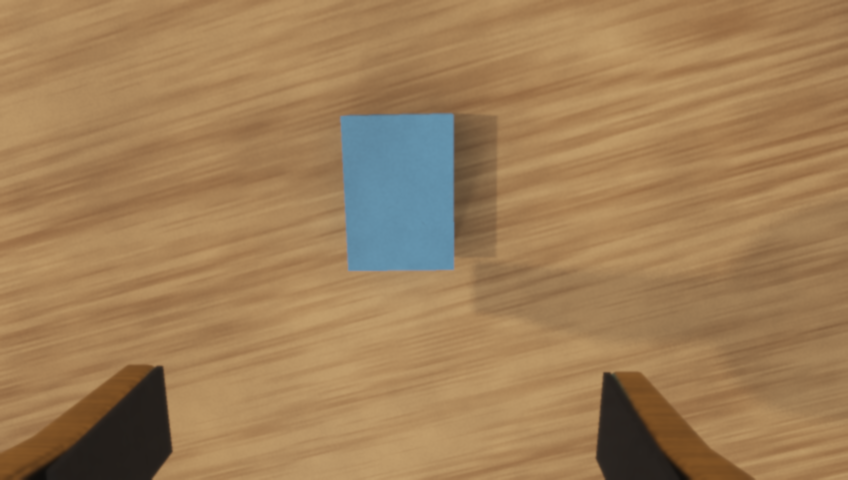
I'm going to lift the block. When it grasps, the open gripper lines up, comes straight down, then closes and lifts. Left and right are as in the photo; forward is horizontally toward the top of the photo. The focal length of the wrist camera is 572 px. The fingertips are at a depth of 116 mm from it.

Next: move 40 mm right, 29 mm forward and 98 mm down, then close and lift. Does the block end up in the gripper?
No

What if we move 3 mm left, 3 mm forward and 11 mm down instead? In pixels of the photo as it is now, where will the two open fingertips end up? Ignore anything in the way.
(177, 372) and (573, 377)

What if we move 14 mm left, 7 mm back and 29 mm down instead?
(167, 373) and (507, 378)
